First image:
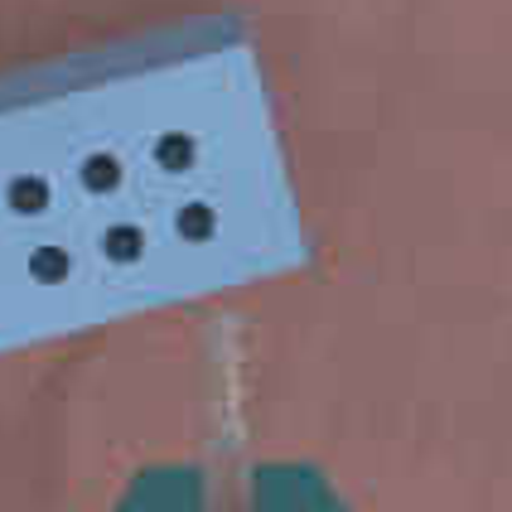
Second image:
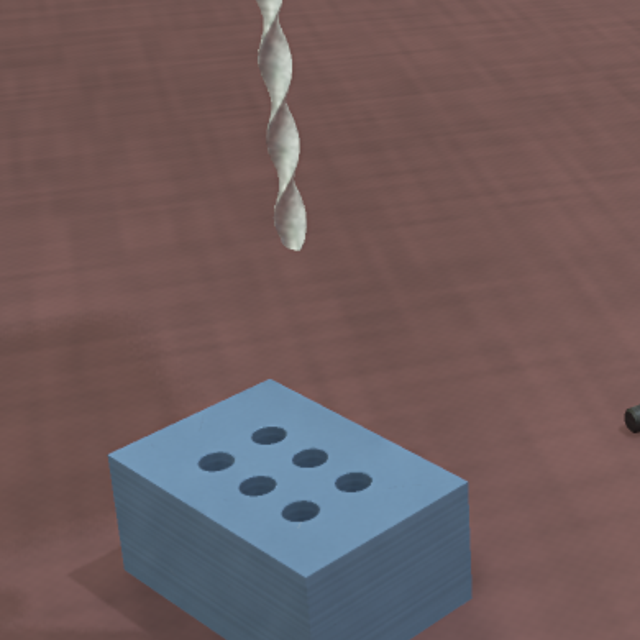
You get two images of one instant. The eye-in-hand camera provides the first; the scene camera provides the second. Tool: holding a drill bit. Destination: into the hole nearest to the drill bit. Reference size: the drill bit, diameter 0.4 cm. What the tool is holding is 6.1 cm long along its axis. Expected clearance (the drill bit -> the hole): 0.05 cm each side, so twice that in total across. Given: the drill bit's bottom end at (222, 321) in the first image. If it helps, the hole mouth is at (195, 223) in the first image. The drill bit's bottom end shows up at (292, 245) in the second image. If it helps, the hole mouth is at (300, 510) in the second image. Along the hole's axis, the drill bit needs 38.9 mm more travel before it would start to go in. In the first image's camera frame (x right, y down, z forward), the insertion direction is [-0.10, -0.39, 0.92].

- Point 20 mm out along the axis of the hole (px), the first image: (209, 278)
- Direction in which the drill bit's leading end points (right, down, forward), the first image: [-0.02, -0.37, 0.93]
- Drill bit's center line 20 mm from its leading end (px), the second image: (277, 91)
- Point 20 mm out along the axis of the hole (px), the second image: (289, 381)
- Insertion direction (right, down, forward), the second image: [-0.02, 0.91, 0.42]
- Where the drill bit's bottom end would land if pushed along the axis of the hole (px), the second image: (314, 504)
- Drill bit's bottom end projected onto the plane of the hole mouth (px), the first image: (193, 207)

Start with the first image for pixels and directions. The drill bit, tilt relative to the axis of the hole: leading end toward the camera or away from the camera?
Away

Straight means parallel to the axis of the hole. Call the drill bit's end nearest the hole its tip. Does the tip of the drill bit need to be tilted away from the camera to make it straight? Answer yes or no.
no

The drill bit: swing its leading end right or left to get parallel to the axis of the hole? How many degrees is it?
4 degrees left

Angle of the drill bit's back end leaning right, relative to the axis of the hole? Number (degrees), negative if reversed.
-4

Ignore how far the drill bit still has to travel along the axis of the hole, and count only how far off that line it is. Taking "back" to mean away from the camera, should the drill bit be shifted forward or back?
back

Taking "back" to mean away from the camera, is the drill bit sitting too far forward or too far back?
too far forward
